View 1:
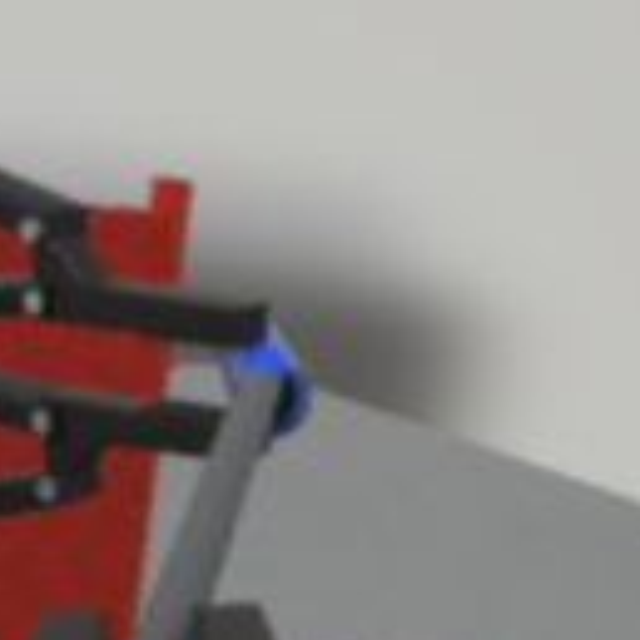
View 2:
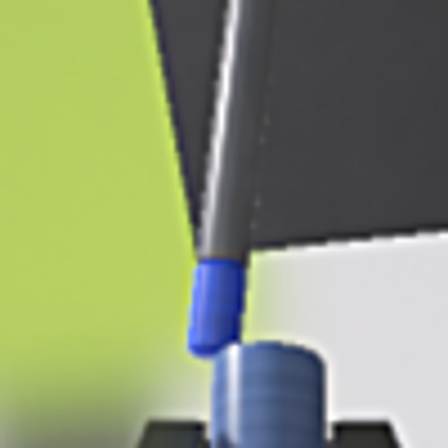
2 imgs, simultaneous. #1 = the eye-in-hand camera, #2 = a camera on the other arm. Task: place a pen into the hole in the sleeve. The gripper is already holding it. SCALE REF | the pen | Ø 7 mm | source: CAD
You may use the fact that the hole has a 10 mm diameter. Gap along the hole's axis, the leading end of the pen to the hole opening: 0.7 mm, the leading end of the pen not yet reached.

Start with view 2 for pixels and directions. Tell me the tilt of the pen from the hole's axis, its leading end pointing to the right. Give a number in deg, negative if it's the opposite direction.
-5
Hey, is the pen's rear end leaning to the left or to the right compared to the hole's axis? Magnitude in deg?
right, 5°
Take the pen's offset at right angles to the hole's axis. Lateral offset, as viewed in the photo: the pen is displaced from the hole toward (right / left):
Left
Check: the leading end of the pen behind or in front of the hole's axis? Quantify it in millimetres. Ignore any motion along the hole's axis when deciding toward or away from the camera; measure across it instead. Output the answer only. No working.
0 mm
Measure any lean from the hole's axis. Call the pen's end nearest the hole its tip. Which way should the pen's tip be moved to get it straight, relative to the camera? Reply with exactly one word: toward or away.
toward
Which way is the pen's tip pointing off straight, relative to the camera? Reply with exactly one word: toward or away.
away
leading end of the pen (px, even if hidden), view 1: (267, 362)
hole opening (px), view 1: (271, 399)
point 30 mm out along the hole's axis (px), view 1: (290, 445)
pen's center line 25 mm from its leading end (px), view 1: (250, 410)
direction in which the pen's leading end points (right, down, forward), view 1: [0.22, -0.44, 0.87]
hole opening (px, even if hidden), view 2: (269, 364)
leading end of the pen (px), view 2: (213, 357)
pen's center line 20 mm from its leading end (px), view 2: (229, 210)
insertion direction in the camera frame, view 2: [0.00, 0.93, -0.37]
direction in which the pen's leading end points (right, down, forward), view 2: [-0.10, 0.98, -0.16]
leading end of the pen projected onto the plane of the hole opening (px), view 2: (213, 362)
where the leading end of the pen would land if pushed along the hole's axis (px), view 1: (267, 361)
